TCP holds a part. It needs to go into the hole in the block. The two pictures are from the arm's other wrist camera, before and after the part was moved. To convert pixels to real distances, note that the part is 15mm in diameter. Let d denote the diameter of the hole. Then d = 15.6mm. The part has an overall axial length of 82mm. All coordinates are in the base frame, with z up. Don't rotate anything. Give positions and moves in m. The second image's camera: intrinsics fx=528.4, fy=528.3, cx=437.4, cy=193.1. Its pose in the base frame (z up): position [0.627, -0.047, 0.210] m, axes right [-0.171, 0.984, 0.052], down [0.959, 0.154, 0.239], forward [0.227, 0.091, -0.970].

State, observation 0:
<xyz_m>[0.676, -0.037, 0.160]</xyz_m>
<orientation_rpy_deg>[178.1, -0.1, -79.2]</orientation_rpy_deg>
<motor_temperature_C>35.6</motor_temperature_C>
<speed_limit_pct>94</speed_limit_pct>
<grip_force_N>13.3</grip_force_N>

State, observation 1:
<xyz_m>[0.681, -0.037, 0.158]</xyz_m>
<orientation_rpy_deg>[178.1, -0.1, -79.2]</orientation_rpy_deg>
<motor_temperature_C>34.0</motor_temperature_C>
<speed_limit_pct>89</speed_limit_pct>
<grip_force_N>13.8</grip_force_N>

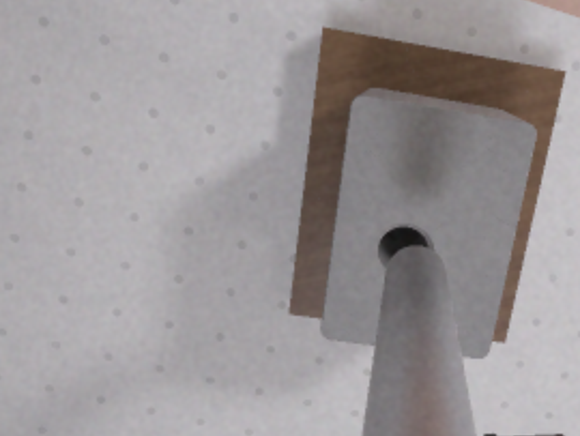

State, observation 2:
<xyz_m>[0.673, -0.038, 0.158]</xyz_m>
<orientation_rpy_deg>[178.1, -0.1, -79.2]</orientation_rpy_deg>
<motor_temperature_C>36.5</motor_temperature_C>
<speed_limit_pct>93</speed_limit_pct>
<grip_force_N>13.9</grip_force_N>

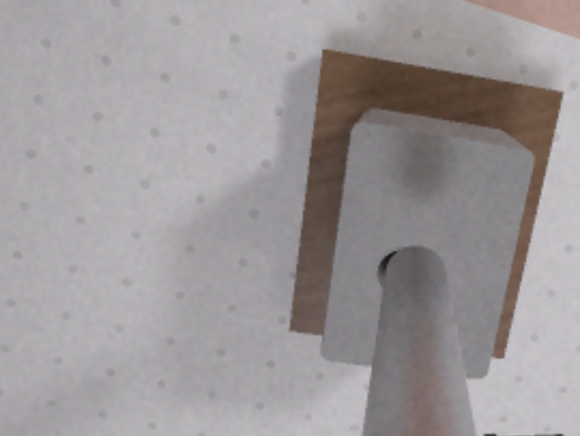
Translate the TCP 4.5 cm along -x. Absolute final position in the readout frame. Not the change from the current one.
[0.628, -0.038, 0.158]

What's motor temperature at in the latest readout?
36.5 C

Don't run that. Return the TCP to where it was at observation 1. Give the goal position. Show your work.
Now at [0.673, -0.038, 0.158]
Move by [0.008, 0.001, 0.000]
x: 0.673 + 0.008 = 0.681
y: -0.038 + 0.001 = -0.037
z: 0.158 + 0.000 = 0.158
So: [0.681, -0.037, 0.158]
